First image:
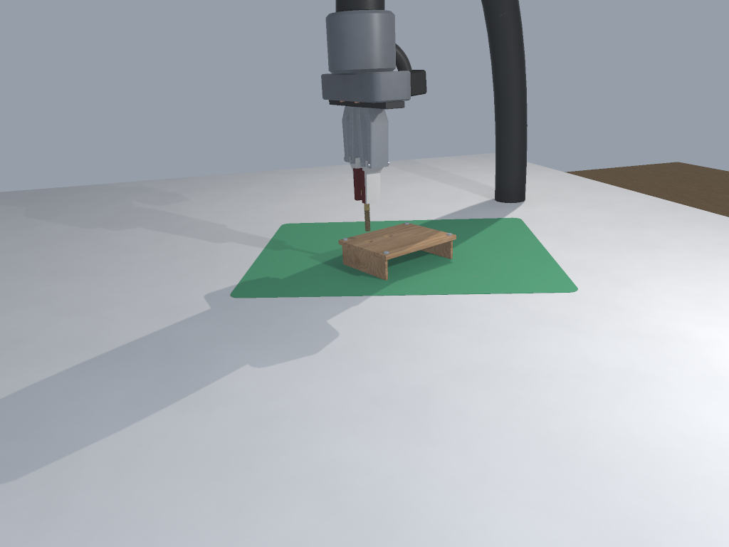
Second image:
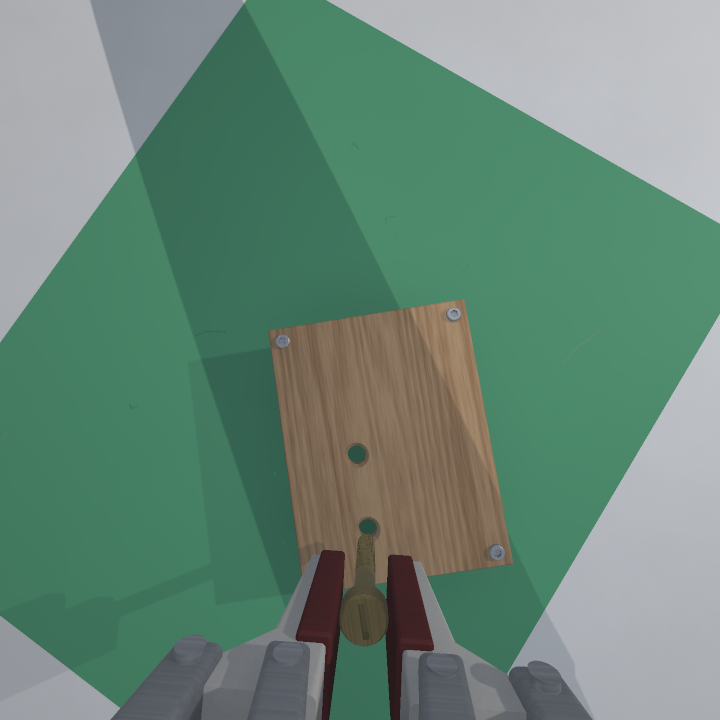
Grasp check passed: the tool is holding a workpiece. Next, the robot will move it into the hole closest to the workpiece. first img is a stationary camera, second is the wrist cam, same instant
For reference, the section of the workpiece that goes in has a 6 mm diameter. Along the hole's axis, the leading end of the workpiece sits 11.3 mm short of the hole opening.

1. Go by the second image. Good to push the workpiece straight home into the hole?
Yes. It's lined up and straight, so slide it straight in.
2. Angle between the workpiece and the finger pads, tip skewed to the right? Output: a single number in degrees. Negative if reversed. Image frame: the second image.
0
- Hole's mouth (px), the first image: (368, 241)
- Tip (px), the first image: (367, 230)
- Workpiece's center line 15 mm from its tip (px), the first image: (367, 217)
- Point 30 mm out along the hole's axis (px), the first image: (367, 213)
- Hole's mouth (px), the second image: (367, 529)
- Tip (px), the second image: (366, 542)
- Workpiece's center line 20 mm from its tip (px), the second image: (365, 570)
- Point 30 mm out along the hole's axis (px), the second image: (366, 567)
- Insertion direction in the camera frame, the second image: [0.03, 0.09, 1.00]
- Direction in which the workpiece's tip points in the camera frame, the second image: [0.03, 0.09, 1.00]
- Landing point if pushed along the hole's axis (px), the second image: (366, 530)
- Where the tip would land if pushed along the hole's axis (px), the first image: (368, 241)
